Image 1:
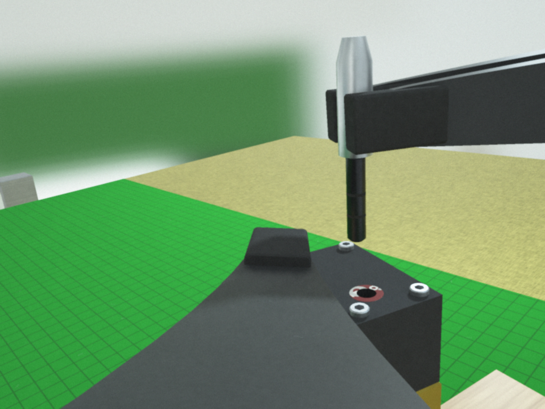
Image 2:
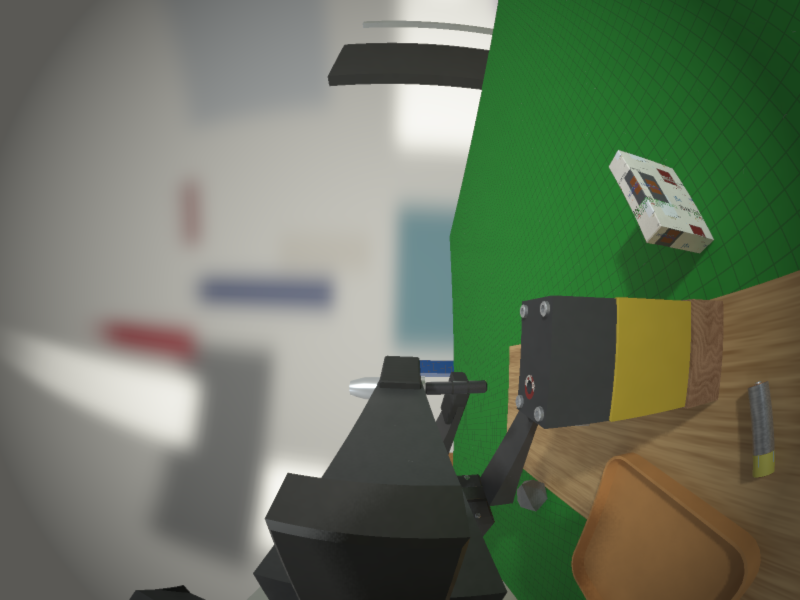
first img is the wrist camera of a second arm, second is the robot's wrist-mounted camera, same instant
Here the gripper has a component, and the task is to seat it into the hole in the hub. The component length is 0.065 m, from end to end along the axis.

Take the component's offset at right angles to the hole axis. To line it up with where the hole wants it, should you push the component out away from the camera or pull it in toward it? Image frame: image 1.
Push out

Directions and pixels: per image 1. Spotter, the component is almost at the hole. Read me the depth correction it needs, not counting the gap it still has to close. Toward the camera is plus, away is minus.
-2 mm

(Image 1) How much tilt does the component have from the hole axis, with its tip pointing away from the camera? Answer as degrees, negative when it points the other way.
2

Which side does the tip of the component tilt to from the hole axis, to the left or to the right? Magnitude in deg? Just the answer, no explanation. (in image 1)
Left, 1°

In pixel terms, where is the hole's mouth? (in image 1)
[366, 293]

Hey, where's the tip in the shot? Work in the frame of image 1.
[356, 239]

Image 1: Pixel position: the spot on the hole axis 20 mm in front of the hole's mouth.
[365, 241]

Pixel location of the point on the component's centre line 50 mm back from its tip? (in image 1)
[354, 89]

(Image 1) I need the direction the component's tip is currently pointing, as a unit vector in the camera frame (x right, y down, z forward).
[0.07, 0.94, 0.35]

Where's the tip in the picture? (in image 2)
[486, 386]

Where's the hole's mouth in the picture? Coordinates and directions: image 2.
[529, 387]

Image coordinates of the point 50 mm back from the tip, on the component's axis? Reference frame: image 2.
[382, 388]

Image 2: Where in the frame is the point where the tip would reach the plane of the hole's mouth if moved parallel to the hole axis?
[526, 385]

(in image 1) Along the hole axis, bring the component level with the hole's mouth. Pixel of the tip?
[358, 295]
